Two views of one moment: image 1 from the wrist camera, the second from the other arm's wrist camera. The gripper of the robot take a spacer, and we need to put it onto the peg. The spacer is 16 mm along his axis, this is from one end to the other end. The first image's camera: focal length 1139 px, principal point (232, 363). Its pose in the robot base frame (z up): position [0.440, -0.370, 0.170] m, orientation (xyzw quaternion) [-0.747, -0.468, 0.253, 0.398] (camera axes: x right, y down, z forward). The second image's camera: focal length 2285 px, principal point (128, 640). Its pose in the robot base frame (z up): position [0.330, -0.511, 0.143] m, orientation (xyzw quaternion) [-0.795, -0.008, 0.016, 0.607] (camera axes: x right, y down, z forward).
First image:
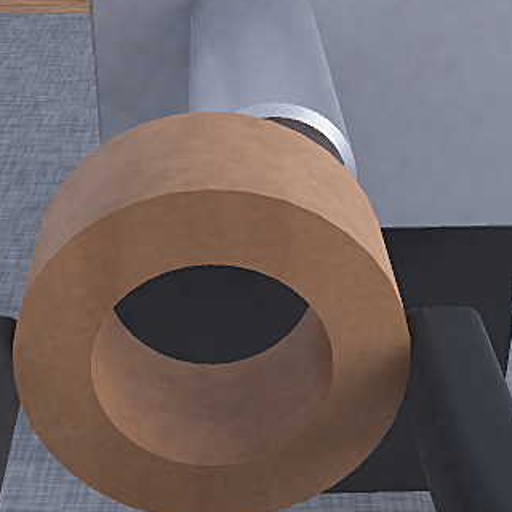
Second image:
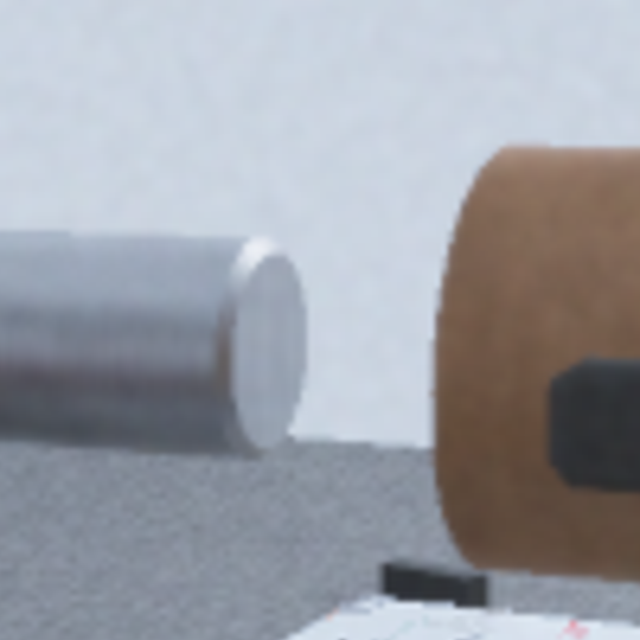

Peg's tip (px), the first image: (272, 188)
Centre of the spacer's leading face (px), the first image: (210, 276)
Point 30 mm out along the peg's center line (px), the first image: (290, 328)
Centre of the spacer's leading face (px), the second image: (497, 360)
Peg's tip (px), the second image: (271, 351)
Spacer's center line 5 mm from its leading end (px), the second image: (559, 363)
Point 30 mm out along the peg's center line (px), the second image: (616, 368)
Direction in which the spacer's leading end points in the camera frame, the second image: [-0.90, -0.10, 0.43]
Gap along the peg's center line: 22.3 mm
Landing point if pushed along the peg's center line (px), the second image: (238, 346)
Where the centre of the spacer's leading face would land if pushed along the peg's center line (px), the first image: (208, 178)
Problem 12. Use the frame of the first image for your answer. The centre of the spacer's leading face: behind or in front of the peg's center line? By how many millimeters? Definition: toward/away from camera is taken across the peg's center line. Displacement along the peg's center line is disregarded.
In front, 1.8 mm
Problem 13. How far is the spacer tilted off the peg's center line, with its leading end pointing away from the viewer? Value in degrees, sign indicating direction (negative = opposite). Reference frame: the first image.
0
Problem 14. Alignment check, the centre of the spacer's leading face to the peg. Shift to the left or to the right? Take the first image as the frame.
Right
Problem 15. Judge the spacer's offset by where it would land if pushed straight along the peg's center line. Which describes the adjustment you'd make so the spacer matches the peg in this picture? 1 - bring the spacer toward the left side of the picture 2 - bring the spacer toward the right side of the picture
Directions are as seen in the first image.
2
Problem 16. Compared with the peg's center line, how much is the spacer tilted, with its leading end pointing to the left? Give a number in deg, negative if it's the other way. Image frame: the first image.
0
